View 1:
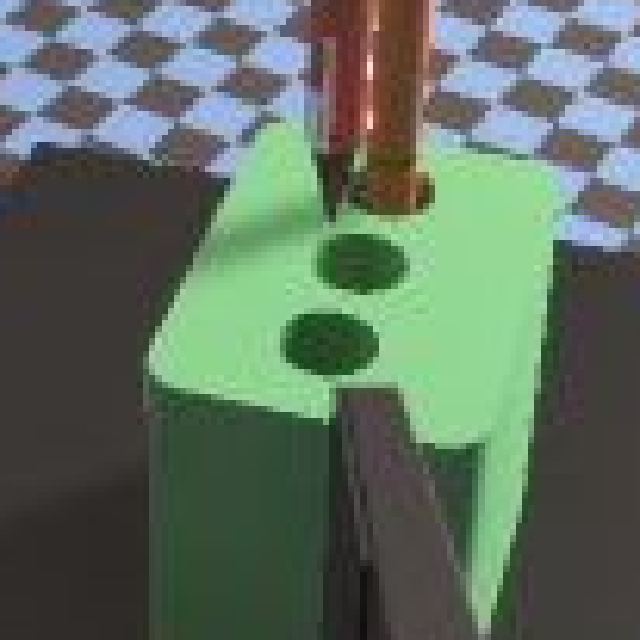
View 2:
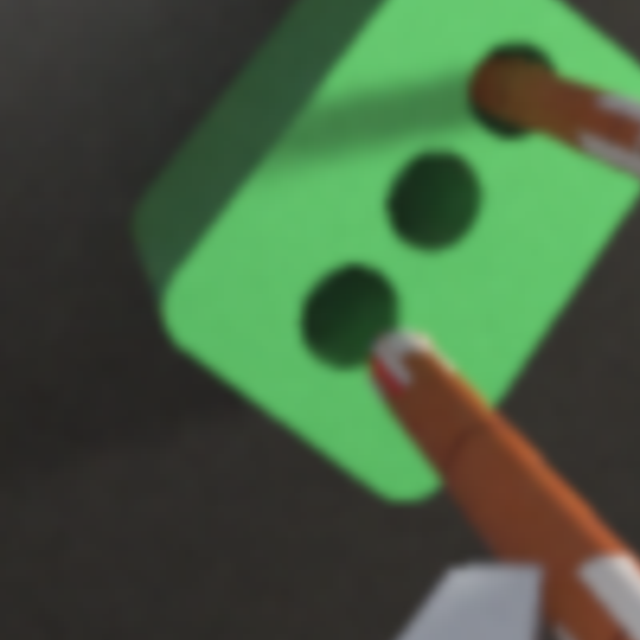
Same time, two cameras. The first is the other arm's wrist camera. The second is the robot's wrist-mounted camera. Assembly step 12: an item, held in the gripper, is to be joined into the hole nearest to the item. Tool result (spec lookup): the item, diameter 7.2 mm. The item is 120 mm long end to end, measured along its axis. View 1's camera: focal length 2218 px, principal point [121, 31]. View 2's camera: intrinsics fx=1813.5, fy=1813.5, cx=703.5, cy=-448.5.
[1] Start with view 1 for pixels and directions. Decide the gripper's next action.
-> It's lined up and straight, so push it straight in.
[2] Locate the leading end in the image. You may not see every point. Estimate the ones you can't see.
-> [330, 221]
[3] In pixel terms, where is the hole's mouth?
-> [328, 343]
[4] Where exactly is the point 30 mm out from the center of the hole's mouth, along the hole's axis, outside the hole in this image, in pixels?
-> [339, 142]
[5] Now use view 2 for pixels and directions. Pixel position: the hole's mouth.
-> [350, 316]
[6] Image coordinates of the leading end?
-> [379, 340]
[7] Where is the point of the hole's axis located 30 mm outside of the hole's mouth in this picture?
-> [400, 378]
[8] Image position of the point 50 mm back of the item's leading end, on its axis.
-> [490, 472]
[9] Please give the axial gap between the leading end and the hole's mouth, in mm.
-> 18 mm
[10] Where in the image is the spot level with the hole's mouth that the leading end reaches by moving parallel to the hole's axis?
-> [350, 306]
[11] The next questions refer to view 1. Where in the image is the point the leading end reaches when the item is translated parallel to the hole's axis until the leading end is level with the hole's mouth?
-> [324, 337]
